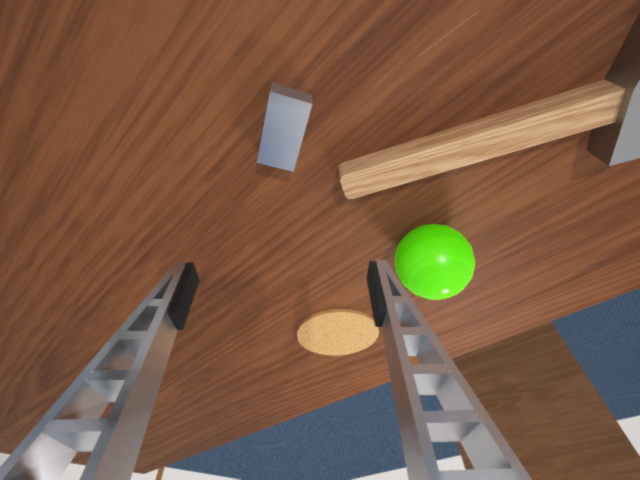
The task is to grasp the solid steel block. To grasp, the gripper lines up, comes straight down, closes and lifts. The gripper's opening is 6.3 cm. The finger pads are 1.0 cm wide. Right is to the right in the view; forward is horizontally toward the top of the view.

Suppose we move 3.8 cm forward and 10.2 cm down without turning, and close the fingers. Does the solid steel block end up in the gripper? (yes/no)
no
